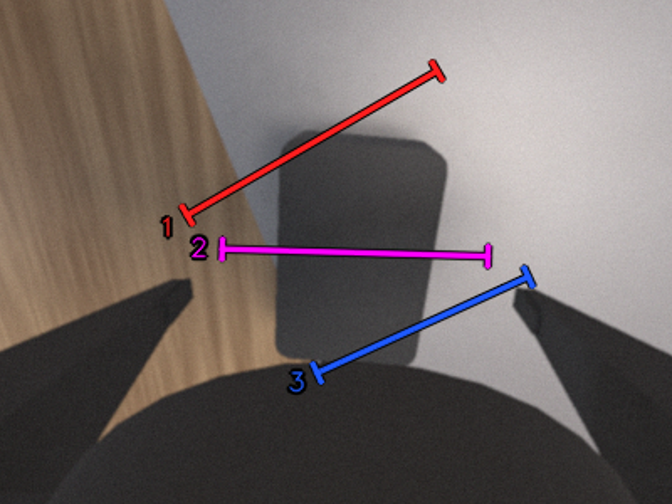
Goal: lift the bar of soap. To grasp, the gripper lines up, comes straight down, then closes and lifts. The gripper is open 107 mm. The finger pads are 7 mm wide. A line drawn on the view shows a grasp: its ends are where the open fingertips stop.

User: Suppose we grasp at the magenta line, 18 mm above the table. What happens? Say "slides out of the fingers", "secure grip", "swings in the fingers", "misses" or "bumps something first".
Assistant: secure grip
